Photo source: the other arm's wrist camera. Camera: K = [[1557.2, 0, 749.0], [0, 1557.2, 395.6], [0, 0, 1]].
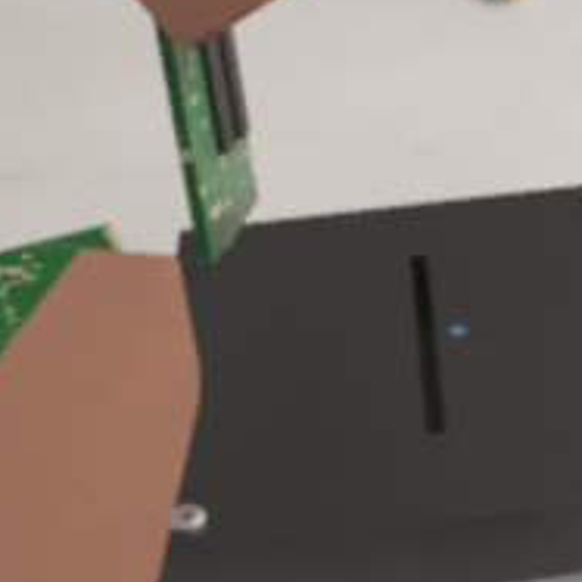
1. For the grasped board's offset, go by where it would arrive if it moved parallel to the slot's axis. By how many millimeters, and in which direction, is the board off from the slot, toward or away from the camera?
6.9 mm away from the camera
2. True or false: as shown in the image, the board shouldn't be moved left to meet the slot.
True
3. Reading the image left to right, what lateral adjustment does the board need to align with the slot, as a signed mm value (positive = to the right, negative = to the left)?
+20.7 mm
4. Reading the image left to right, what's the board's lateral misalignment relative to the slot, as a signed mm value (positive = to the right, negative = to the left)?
-20.7 mm
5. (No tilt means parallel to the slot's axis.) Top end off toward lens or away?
away
